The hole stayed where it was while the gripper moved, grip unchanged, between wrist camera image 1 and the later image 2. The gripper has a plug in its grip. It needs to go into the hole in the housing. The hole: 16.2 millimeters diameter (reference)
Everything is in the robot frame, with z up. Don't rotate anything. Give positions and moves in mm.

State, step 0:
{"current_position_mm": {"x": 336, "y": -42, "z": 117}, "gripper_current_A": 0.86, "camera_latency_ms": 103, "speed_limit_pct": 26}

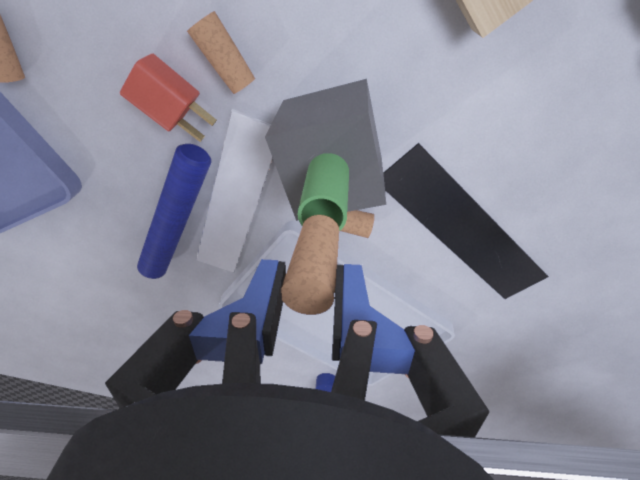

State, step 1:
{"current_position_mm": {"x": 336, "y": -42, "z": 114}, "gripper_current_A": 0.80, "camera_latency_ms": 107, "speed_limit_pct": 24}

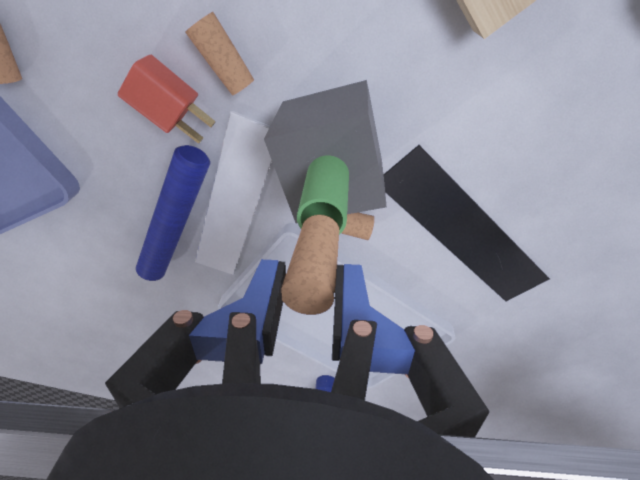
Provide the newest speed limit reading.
24%
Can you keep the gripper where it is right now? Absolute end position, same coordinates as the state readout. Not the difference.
{"x": 336, "y": -42, "z": 114}
